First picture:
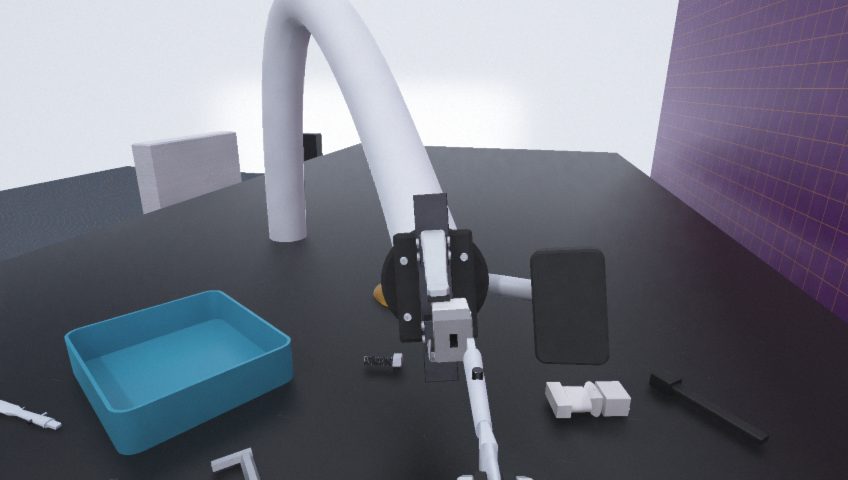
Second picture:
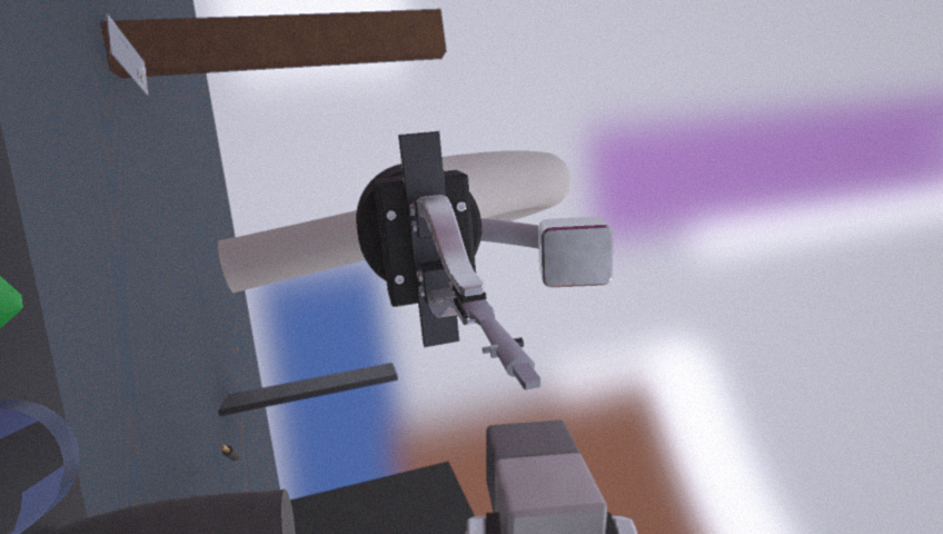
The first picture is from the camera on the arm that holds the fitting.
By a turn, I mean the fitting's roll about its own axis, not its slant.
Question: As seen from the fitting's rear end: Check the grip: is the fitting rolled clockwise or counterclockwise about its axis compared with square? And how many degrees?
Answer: 0°
